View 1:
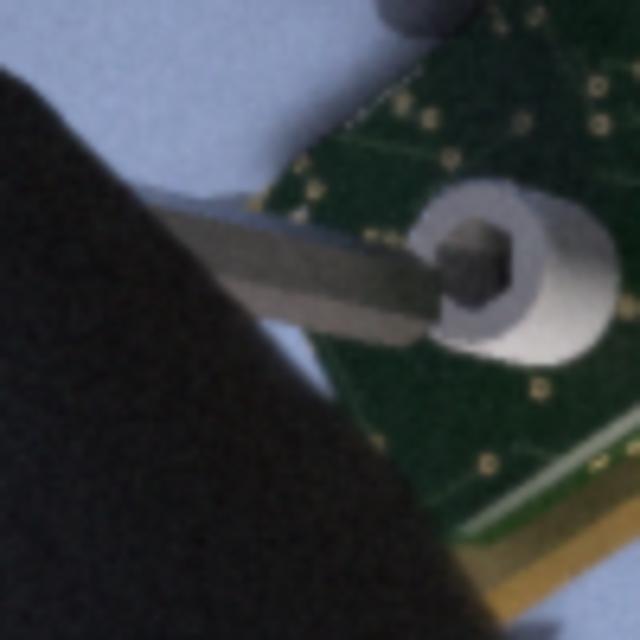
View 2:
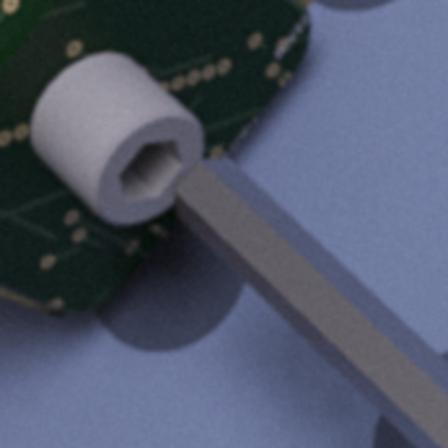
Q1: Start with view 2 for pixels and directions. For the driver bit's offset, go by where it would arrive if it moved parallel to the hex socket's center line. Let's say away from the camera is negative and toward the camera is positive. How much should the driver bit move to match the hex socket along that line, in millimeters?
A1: -2.5 mm

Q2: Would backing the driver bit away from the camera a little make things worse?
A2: No

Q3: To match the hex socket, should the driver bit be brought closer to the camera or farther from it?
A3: Farther

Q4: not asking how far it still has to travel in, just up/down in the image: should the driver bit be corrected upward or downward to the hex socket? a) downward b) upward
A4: a

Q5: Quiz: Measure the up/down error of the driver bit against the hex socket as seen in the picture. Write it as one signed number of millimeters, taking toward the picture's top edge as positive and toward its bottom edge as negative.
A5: +1.9 mm
